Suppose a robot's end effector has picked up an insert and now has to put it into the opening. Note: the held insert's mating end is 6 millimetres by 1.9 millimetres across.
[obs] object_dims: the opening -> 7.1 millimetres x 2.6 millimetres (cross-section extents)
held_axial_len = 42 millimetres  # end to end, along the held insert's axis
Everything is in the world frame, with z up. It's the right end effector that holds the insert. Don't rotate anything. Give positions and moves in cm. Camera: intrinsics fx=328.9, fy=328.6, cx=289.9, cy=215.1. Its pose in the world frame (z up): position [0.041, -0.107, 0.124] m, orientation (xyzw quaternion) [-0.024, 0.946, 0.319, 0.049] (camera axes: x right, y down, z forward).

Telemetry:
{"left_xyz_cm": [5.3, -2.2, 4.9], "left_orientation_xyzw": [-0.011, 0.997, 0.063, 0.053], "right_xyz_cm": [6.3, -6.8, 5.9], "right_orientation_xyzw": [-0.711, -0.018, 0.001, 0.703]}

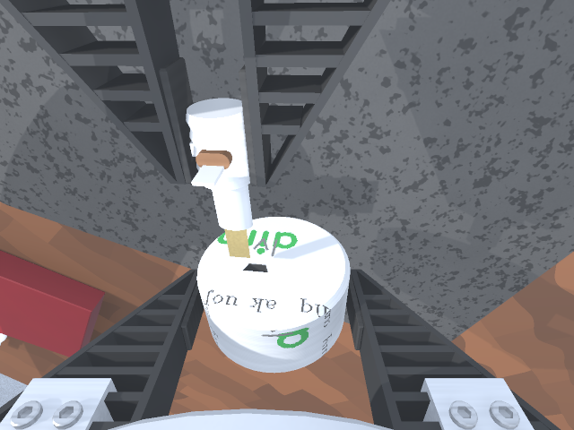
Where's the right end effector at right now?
[6.3, -6.8, 5.9]
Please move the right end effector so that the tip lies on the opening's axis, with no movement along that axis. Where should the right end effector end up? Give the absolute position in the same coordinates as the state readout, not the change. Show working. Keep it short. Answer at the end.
Now at [6.3, -6.8, 5.9]
Move by [-0.4, 0.0, -0.1]
x: 6.3 - 0.4 = 5.9
y: -6.8 + 0.0 = -6.8
z: 5.9 - 0.1 = 5.8
Answer: [5.9, -6.8, 5.8]
